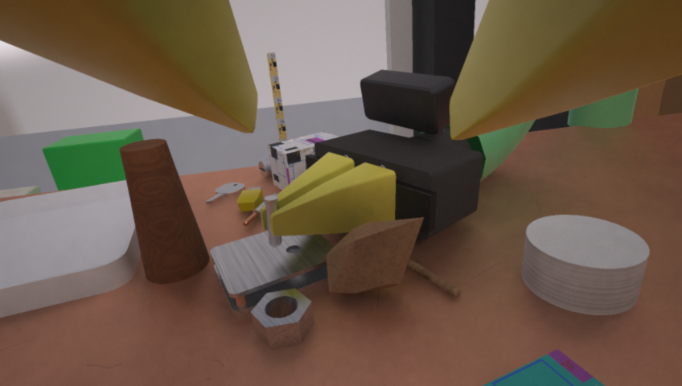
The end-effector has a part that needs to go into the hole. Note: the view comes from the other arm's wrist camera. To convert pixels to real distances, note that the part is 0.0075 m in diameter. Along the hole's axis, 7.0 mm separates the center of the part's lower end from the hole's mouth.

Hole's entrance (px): (293, 249)
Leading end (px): (275, 246)
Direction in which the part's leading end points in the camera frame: [0.03, 0.93, 0.37]
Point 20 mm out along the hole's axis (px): (288, 219)
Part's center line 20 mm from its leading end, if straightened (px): (270, 216)
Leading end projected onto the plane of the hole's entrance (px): (277, 256)
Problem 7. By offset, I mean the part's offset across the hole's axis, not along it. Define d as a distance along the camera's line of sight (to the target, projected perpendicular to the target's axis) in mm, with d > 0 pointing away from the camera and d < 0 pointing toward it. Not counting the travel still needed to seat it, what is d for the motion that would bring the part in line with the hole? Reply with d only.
5.5
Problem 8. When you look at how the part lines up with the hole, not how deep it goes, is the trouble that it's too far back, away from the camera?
No
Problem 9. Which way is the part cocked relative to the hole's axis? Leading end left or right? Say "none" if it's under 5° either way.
none
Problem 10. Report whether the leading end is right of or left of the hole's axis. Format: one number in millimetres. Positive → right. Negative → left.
-9.9
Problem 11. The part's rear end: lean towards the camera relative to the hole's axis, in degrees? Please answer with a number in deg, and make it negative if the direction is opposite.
0
